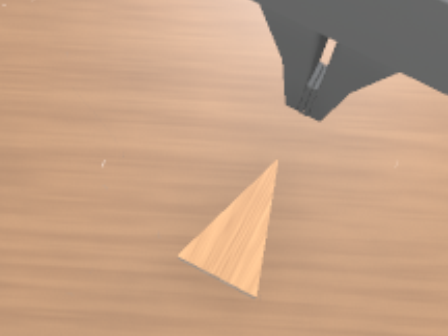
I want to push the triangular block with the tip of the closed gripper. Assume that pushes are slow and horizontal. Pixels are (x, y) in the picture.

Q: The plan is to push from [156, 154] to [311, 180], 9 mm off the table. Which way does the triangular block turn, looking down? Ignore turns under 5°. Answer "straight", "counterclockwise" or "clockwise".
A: clockwise
